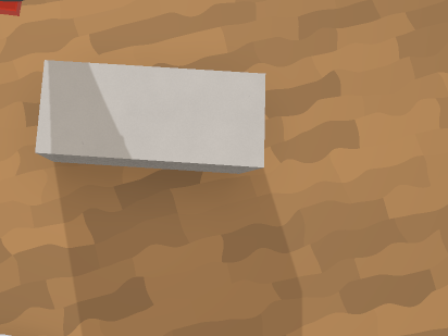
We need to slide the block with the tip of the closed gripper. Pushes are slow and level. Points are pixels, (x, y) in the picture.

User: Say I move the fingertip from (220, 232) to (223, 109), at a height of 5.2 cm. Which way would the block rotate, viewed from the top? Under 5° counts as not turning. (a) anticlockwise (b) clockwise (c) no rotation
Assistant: a
